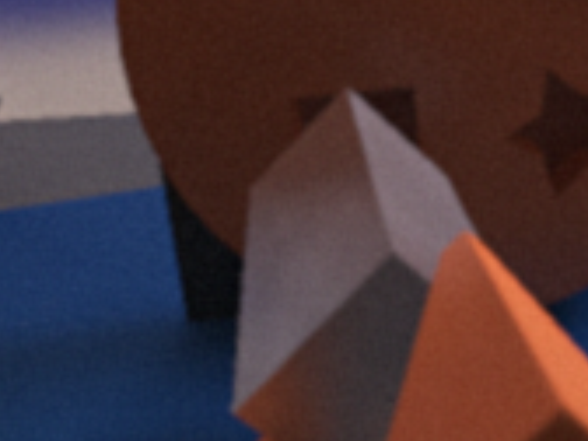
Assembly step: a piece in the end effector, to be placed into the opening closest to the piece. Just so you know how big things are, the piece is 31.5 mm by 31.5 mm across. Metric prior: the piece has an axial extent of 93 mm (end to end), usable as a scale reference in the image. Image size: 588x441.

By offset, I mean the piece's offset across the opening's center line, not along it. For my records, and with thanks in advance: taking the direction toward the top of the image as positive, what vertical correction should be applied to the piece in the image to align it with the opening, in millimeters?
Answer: -2 mm
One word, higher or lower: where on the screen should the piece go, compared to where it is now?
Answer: lower
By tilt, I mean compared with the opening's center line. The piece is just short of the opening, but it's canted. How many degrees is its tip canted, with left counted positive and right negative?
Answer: +7°
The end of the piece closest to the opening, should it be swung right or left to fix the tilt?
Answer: It should be swung right.
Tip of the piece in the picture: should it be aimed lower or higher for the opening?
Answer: lower
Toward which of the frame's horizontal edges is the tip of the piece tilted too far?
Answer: Toward the top edge
